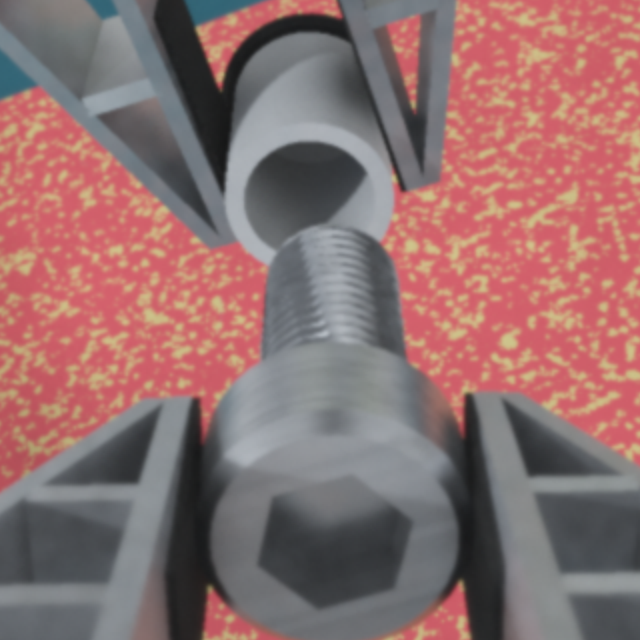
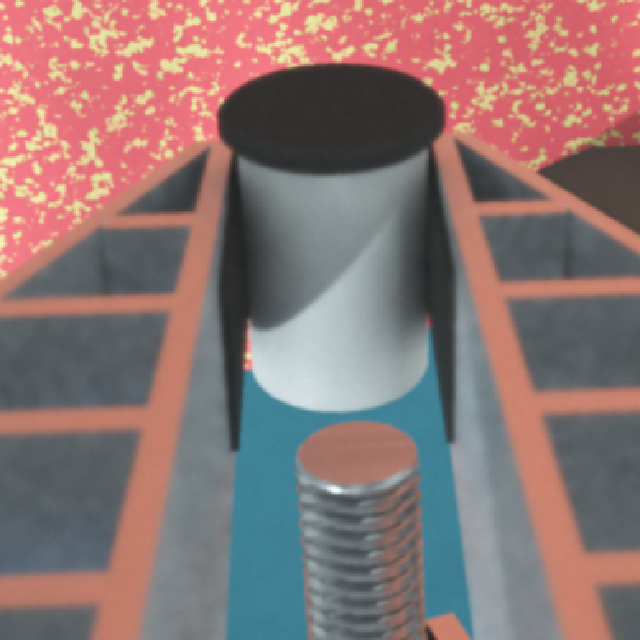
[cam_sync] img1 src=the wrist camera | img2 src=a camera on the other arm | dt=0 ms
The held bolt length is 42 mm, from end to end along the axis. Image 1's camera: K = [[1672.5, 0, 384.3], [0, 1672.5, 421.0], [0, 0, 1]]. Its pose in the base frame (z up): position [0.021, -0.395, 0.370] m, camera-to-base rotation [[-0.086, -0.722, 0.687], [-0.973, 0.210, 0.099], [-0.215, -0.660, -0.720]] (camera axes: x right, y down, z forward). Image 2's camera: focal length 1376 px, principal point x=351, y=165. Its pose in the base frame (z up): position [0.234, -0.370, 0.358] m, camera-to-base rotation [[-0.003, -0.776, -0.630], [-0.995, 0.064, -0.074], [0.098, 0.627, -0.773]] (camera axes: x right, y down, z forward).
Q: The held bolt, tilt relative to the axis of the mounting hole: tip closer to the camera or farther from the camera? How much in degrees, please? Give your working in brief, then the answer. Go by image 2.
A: Tip at x=356, y=451
20 mm back along its center line: x=366, y=623
If it were straight, that would be at x=361, y=611
The difference has a component of 12.8 px closer to the camera
At about 7.3 px/mm, that's 12.8 / 7.3 = 1.8 mm
Its rear end leans asin(1.8 / 20) = 5° that way, so its tip points farther from the camera
=> 5 degrees farther

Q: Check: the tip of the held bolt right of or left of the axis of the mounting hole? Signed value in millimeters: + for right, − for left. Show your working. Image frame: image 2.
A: Tip at x=356, y=451, mounting hole at x=339, y=359
Gap along the axis ≈ 12.2 mm
Pushed straight in, it lands at x=353, y=343
Its miss has a component of 14.1 px right
Scale that way ≈ 11.11 px/mm
Offset = 14.1 / 11.11 = 1.3 mm
=> 1.3

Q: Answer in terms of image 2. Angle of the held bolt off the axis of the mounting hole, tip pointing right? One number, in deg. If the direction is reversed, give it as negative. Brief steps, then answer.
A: Tip at x=356, y=451
20 mm back along its center line: x=366, y=623
If it were straight, that would be at x=361, y=611
The difference has a component of 4.7 px right
At about 9.94 px/mm, that's 4.7 / 9.94 = 0.5 mm
Its rear end leans asin(0.5 / 20) = 1° that way, so its tip points left
=> -1

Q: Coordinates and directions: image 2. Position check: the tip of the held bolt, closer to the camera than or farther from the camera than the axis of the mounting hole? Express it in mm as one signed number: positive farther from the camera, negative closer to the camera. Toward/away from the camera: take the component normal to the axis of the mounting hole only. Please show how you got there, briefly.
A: Image 2: tip at x=356, y=451, mounting hole at x=339, y=359
Image 1: tip at x=332, y=284, mounting hole at x=309, y=201
Let g be the gap along the axis, d the offset away from image 2's camera, and s the offset to the right in image 2
s ≈ 1.3 mm
In image 2 it looks 8.7 mm out along the axis: 0.83 g - 0.56 d = 8.7
In image 1 it looks 7.1 mm out along the axis: 0.44 g + 0.85 d - 0.29 s = 7.1
Solving: g = 12.2 mm, d = 2.5 mm
=> 2.5
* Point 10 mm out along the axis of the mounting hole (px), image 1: x=309, y=252
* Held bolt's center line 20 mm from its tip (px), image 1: x=333, y=389
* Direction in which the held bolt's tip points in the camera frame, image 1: [-0.03, -0.48, 0.88]
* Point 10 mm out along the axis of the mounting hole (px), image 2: x=343, y=449
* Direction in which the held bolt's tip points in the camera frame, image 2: [-0.05, -0.93, -0.36]
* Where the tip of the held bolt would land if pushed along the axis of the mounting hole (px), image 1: x=331, y=220

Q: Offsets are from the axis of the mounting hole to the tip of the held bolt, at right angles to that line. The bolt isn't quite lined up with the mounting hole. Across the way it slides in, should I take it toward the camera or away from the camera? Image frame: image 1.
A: toward

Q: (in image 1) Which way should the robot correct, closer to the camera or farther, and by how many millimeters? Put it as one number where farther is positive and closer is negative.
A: -2.0 mm
